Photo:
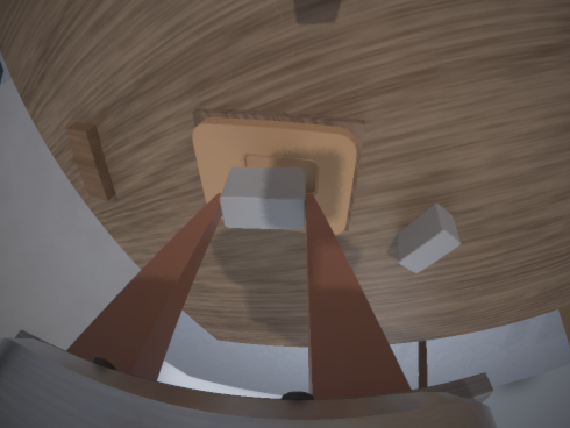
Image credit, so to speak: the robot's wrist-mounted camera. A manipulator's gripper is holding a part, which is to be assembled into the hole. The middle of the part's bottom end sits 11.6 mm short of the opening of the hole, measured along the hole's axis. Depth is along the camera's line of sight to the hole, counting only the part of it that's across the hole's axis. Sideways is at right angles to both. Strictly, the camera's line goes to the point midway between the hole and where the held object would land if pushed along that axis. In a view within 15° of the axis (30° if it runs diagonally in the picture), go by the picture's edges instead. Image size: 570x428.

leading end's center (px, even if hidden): (267, 182)
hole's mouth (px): (278, 175)
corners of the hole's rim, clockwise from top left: (242, 155), (315, 163), (314, 195), (246, 186)
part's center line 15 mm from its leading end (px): (265, 199)
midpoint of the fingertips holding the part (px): (265, 198)
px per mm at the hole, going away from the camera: 1.4
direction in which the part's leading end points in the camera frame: [0.02, -0.58, 0.81]
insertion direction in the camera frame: [0.20, -0.58, 0.79]
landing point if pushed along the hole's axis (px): (273, 170)
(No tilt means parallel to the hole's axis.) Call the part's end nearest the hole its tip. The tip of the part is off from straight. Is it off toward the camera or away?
away
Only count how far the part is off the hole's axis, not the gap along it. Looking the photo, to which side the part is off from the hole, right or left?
Left
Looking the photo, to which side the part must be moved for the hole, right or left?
Right
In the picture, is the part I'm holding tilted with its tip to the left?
Yes
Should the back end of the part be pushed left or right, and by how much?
Left, 10°
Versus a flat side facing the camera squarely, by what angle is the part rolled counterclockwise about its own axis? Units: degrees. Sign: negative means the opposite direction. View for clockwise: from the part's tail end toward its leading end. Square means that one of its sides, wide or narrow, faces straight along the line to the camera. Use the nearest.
11
